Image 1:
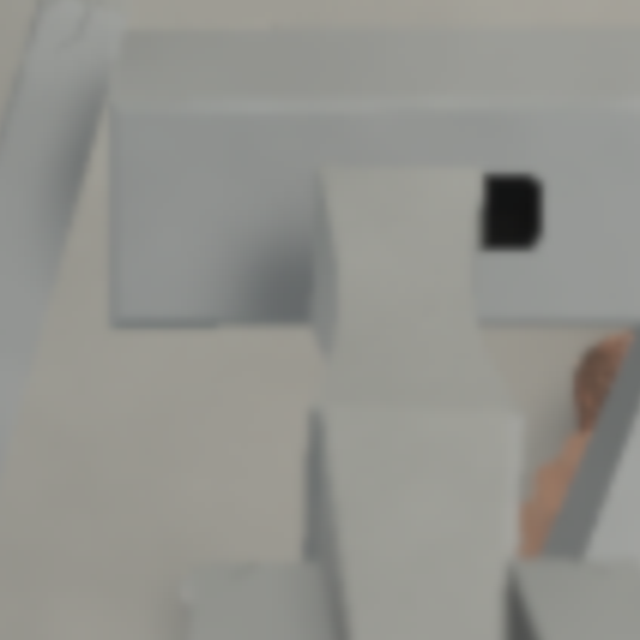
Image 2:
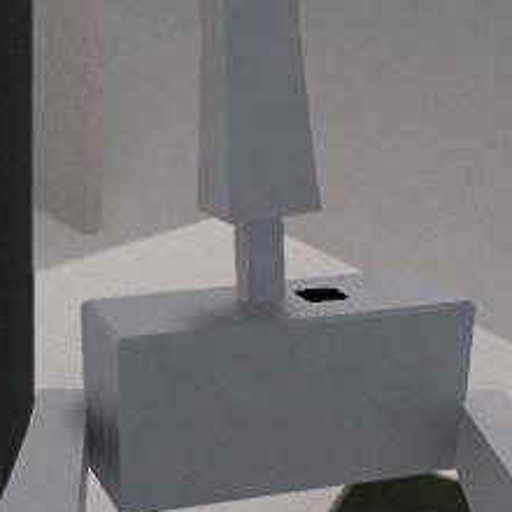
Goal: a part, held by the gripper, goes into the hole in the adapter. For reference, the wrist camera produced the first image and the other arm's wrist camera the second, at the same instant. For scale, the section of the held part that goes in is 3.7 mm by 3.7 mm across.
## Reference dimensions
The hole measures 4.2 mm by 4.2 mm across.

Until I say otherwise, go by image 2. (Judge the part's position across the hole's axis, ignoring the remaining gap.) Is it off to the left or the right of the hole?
left

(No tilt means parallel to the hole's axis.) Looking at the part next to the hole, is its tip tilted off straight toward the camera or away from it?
Its tip is tilted off toward the camera.

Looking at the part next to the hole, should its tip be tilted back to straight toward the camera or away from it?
Its tip should be tilted back away from the camera.

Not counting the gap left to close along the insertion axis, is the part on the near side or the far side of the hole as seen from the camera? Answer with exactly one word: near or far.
near

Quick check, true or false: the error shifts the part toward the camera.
True

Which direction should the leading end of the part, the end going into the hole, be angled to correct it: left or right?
left

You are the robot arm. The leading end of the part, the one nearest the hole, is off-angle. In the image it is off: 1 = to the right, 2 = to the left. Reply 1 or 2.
1

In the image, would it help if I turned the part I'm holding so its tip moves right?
No
